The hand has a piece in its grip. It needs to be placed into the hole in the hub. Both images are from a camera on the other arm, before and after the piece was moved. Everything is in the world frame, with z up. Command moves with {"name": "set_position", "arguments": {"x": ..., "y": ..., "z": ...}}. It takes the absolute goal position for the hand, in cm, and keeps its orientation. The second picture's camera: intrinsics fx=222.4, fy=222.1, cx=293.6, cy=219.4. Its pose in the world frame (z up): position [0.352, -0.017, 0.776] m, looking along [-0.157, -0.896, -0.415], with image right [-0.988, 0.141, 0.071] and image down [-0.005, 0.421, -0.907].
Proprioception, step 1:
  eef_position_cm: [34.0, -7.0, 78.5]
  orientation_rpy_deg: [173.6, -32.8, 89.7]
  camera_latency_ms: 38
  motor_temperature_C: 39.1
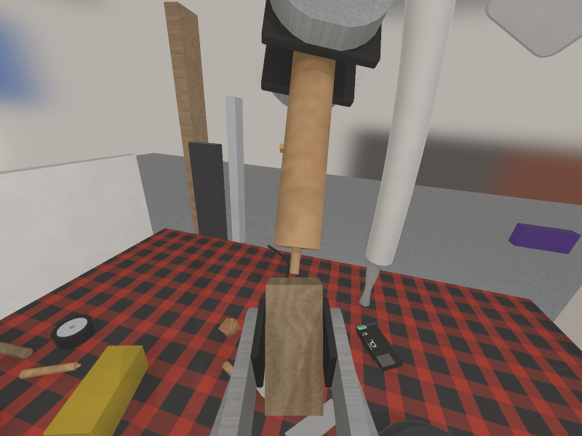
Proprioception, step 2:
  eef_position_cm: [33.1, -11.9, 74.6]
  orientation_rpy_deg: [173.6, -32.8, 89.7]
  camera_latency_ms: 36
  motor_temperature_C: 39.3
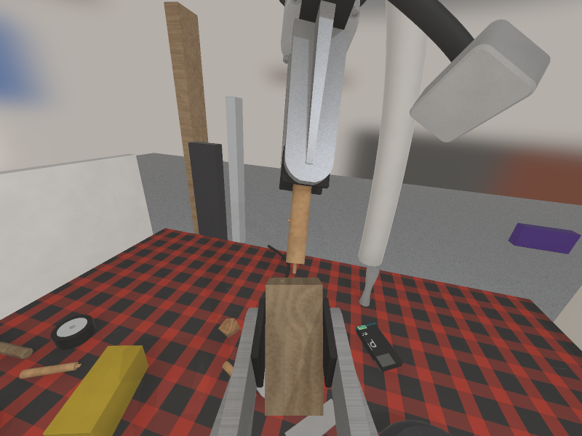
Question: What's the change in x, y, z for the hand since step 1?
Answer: [-0.9, -4.9, -3.9]

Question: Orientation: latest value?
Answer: [173.6, -32.8, 89.7]

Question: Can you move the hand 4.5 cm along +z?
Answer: {"name": "set_position", "arguments": {"x": 33.1, "y": -11.9, "z": 79.1}}
